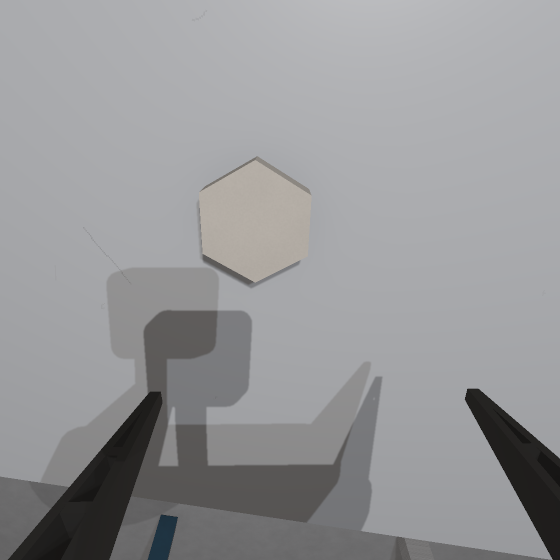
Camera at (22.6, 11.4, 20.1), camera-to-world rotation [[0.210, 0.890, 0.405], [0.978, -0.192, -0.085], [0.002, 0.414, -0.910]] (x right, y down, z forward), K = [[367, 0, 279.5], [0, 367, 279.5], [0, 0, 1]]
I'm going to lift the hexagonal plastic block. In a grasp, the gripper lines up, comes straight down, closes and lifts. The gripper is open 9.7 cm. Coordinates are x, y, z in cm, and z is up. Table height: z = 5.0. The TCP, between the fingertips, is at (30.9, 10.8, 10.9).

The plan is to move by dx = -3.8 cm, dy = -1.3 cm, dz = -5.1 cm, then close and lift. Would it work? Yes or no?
Yes

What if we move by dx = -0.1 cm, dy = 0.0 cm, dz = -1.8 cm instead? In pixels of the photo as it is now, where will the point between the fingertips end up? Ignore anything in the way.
(308, 357)

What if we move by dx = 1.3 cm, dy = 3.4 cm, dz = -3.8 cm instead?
(390, 341)

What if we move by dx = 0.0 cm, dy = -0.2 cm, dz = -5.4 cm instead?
(299, 312)
